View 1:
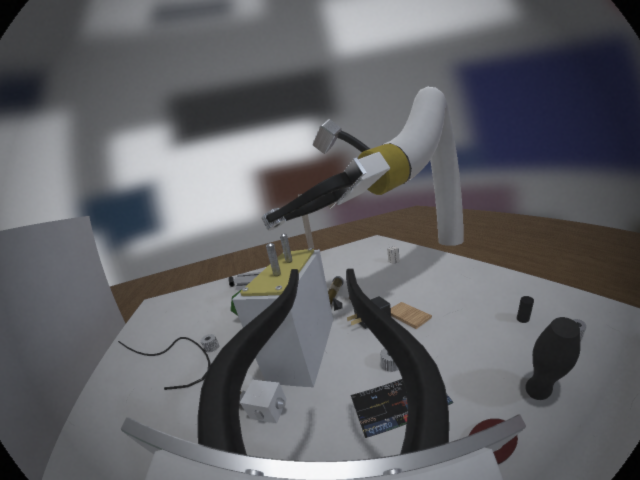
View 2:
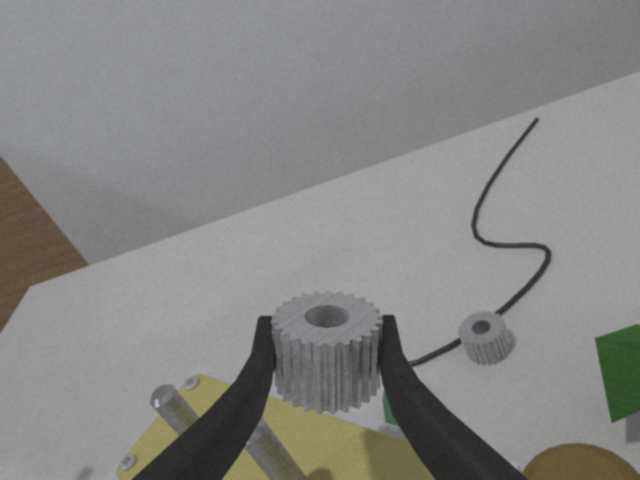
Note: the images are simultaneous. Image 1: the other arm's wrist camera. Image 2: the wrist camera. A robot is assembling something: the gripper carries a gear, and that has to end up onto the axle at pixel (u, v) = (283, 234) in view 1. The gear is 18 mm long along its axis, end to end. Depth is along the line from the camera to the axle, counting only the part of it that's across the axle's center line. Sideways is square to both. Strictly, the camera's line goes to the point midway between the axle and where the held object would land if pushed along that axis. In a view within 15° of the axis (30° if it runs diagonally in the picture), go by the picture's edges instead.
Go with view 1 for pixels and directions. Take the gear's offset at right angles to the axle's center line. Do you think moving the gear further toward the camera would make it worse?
No
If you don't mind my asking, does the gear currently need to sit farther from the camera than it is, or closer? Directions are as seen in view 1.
closer
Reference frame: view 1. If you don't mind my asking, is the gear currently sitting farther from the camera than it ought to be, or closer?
farther
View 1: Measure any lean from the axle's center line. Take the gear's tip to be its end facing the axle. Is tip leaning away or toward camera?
toward
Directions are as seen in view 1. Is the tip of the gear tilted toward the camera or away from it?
toward
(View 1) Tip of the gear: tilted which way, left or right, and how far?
17° to the right
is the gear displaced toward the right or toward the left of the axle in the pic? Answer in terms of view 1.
toward the left
